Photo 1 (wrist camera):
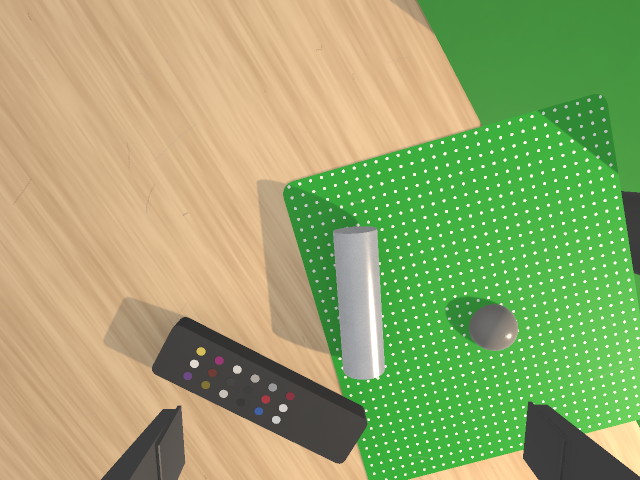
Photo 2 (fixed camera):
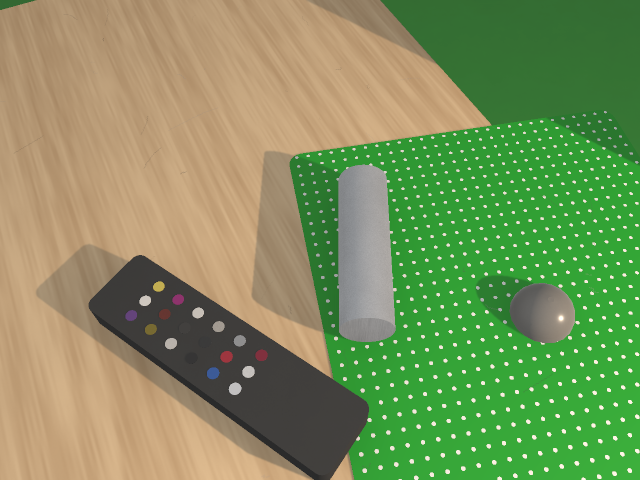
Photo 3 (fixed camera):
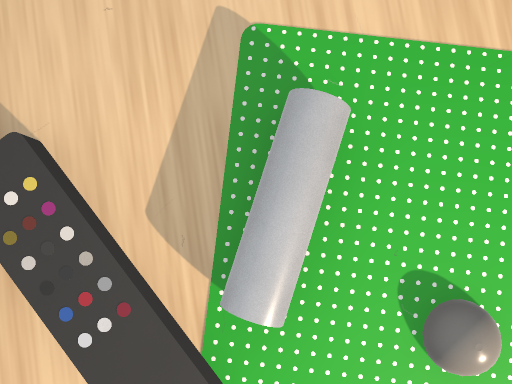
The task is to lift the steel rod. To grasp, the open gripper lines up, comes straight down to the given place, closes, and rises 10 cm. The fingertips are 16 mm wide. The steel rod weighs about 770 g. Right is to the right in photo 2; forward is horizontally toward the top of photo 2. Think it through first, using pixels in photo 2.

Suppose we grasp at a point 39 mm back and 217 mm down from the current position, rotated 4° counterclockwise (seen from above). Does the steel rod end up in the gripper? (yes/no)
Open fingertips: (264, 253) and (400, 254)
Their height above the table: 11 mm
Way in: clear.
The fingers overlap it by 23 mm from their tips.
Width at the pads: 32 mm
Once gripped, the pads press on it head-on.
Weight: about 770 g
Center of mass: (364, 249), 0 mm horizontally from the middle of where it's gripped
The pads can hold that.
Answer: yes
